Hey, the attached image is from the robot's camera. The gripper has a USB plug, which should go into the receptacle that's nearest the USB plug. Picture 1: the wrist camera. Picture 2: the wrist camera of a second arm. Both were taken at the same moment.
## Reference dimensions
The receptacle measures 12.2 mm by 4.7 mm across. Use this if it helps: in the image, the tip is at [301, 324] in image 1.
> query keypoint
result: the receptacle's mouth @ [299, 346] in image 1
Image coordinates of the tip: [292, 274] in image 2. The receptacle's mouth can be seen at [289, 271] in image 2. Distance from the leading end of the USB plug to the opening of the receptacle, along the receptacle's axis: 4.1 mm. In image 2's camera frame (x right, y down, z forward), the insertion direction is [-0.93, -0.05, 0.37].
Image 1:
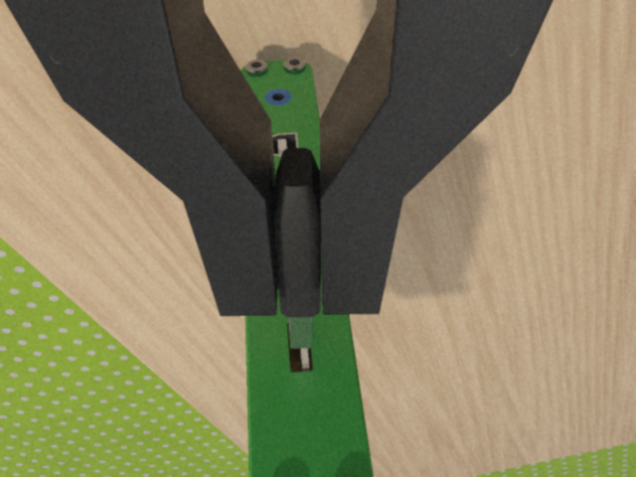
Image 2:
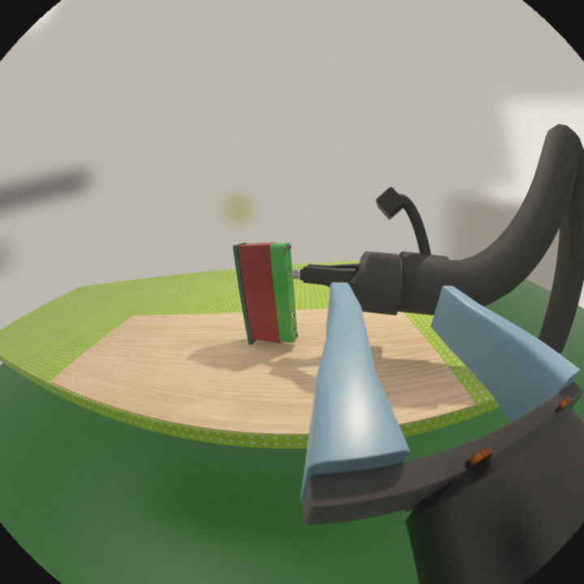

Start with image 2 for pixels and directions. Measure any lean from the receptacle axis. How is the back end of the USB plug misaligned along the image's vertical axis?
Tilted down
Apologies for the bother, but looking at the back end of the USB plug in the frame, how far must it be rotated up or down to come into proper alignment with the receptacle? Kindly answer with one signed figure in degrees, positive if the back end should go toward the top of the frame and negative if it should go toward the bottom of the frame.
+2.4°
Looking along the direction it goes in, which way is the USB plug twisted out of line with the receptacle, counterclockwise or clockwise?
It's twisted 4.9° clockwise out of line.
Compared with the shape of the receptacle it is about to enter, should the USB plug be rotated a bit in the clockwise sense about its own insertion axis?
No
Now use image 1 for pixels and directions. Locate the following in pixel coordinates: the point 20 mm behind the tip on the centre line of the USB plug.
[299, 260]
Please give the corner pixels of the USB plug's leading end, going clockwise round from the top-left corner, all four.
[291, 301], [312, 301], [312, 348], [290, 348]
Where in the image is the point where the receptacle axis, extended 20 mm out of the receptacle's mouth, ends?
[296, 289]
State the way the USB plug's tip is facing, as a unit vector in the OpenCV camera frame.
[0.00, 0.68, 0.73]
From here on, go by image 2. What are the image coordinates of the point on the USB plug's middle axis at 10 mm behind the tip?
[299, 274]
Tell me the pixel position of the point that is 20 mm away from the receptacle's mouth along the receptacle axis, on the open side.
[303, 272]
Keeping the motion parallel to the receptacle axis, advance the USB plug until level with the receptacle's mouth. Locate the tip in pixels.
[289, 273]
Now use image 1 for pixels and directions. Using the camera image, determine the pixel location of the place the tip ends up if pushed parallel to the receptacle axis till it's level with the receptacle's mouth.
[302, 335]
